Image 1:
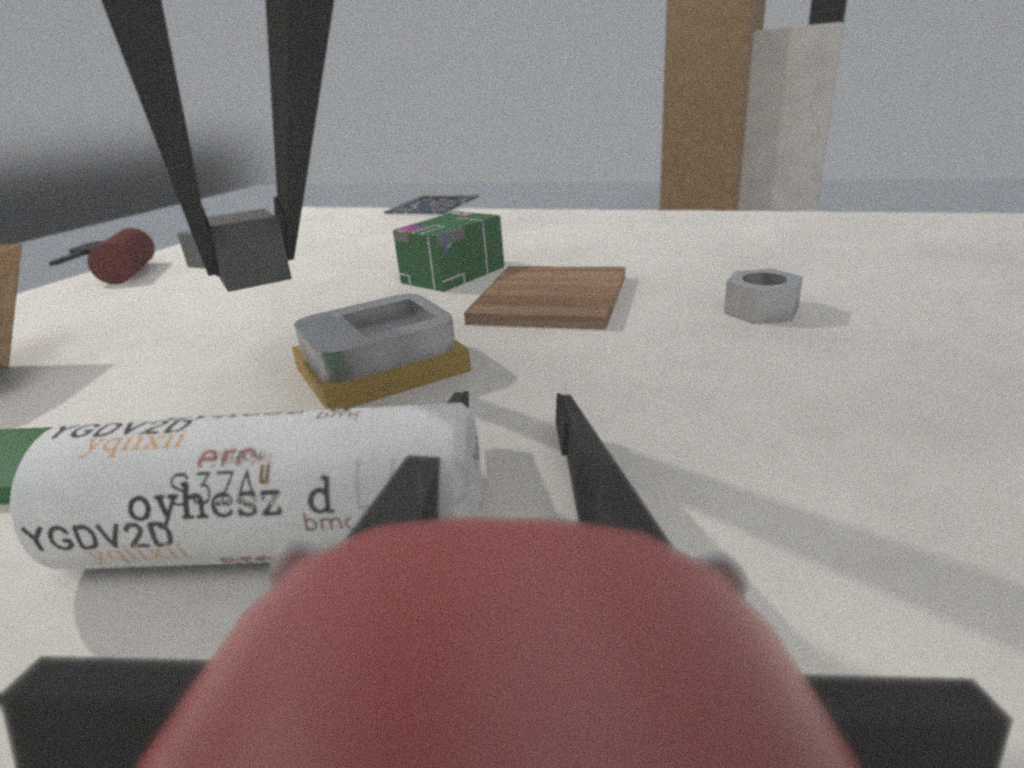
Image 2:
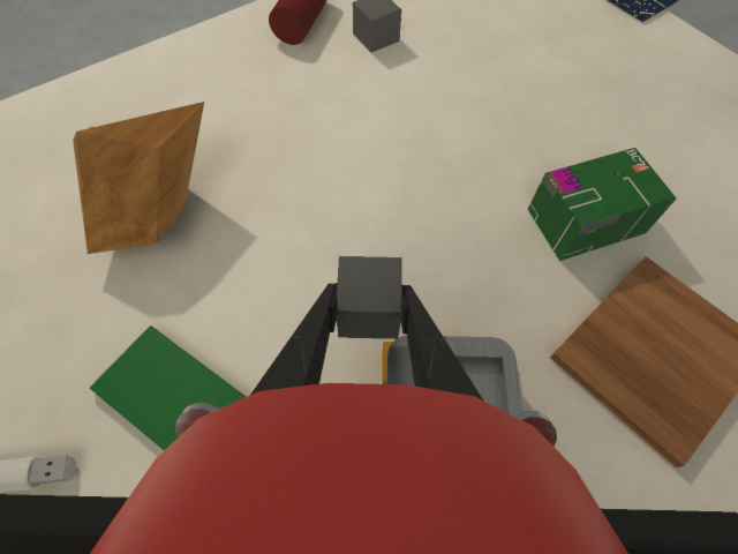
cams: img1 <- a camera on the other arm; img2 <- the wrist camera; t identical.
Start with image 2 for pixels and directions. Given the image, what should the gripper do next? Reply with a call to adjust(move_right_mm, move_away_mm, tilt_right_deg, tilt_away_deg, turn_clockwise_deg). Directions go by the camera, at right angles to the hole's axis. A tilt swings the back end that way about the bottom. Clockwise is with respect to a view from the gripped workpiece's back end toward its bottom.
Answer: adjust(42.4, -11.5, 0, 0, 0)
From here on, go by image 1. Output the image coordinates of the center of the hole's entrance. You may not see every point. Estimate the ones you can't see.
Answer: [388, 316]
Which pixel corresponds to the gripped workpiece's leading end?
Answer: [255, 279]
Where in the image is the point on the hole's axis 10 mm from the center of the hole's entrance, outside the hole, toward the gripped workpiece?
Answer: [383, 288]
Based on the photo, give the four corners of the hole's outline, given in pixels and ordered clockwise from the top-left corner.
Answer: [341, 315], [409, 298], [438, 317], [364, 336]
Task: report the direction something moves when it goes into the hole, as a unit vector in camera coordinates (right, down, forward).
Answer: [0.07, 0.89, 0.44]
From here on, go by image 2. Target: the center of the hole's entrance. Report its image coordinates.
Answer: [470, 391]
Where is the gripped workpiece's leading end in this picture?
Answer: [368, 311]
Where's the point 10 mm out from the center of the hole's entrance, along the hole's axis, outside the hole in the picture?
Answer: [475, 383]
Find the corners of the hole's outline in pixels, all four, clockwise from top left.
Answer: [432, 355], [502, 357], [510, 429], [435, 427]
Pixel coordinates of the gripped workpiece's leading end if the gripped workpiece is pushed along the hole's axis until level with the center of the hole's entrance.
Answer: [368, 329]
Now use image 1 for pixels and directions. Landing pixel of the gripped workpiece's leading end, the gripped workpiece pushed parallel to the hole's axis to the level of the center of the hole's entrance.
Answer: [266, 323]
